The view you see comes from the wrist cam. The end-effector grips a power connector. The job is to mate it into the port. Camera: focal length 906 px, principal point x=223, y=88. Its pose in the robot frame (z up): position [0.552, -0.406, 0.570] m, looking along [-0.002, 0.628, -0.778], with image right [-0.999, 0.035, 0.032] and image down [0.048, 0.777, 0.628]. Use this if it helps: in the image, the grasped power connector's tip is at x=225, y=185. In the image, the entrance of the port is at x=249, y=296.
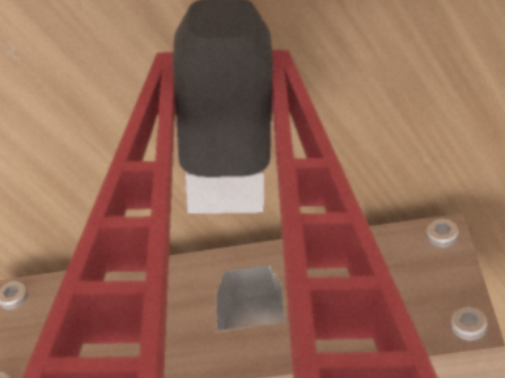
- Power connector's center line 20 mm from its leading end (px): x=223, y=99
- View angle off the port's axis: 39°
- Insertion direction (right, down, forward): [0.18, 0.76, 0.62]
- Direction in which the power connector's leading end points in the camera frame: [0.01, 0.79, 0.62]
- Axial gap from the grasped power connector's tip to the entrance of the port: 37 mm
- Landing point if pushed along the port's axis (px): x=256, y=309
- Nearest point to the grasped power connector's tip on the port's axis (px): x=216, y=173

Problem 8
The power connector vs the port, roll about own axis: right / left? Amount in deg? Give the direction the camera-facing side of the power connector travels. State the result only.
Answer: 1° left

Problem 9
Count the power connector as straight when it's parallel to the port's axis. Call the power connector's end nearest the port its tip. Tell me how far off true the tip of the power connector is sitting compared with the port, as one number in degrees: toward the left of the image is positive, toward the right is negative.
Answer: 10°

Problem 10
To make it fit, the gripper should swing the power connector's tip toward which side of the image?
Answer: Right

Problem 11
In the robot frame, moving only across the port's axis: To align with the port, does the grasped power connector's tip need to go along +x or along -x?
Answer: +x

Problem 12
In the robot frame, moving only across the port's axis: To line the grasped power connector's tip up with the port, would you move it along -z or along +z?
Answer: -z

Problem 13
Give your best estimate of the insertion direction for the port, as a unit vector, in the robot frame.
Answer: [-0.14, 0.99, 0.00]

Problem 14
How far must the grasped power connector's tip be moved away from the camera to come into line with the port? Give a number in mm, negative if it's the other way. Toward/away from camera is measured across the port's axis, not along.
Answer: 4

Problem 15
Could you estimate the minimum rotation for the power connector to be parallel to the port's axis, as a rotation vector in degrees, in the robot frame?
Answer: [-1, 0, 10]
